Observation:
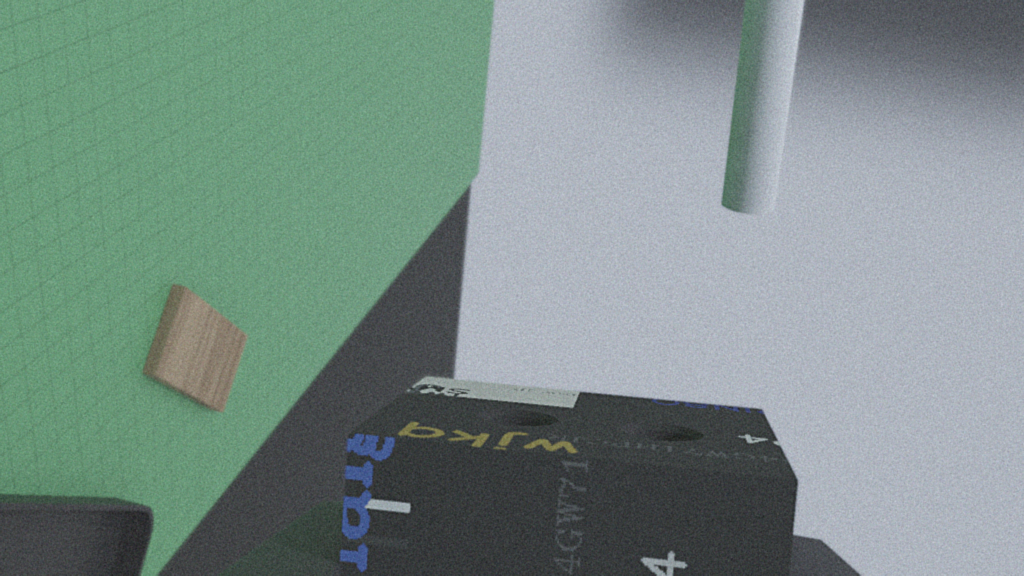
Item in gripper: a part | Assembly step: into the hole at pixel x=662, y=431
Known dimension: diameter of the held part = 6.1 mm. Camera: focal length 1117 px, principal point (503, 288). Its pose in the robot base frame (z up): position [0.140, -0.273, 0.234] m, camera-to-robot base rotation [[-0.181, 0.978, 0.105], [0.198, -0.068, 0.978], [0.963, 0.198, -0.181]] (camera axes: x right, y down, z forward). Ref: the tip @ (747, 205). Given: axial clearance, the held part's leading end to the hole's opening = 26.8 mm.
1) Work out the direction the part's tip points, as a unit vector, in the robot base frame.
[0.95, 0.32, 0.07]
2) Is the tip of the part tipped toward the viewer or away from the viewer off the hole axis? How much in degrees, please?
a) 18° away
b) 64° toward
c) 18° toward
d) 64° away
a
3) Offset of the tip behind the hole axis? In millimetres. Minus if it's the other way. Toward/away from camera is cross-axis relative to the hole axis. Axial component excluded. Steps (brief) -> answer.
Tip at (747, 205), hole at (662, 431)
Gap along the axis ≈ 26.8 mm
Pushed straight in, it lands at (726, 434)
Its miss has a component of 4.5 px away from the viewer
Scale that way ≈ 1.69 px/mm
Offset = 4.5 / 1.69 = 2.7 mm
Answer: 2.7
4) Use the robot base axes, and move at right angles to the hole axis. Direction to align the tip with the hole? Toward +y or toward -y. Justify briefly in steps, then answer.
Move to the right ≈ -7.4 mm, along [-0.11, 0.01, 0.99]
Move away from the viewer ≈ -2.7 mm, along [0.00, 1.00, -0.01]
y: -7.4 × 0.01 + -2.7 × 1.0 = -2.8 mm
Answer: -y
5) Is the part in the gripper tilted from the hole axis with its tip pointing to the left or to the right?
Left
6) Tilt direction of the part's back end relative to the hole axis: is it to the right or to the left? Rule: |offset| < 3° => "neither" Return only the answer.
neither
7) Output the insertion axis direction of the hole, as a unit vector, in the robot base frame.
[0.99, 0.00, 0.11]
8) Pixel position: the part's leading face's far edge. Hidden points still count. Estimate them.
(747, 197)
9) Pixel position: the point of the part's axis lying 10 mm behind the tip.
(758, 121)
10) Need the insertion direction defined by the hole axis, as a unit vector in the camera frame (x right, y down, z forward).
[-0.07, 0.99, 0.08]
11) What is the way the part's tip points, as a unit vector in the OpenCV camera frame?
[-0.04, 0.92, 0.39]
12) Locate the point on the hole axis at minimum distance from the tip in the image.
(682, 200)
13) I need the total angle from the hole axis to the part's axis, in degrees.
18
